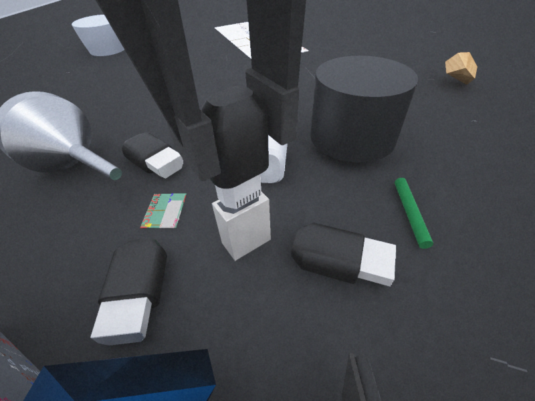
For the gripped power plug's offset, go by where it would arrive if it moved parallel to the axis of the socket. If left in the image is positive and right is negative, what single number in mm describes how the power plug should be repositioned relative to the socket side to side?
+1.2 mm

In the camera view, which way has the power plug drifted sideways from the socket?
To the right

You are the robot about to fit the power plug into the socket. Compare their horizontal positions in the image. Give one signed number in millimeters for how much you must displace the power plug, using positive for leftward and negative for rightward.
+1.2 mm

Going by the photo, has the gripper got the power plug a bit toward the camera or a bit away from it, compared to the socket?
A bit toward the camera, 2.6 mm.

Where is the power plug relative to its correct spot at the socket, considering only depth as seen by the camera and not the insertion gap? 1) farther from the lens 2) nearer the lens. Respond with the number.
2
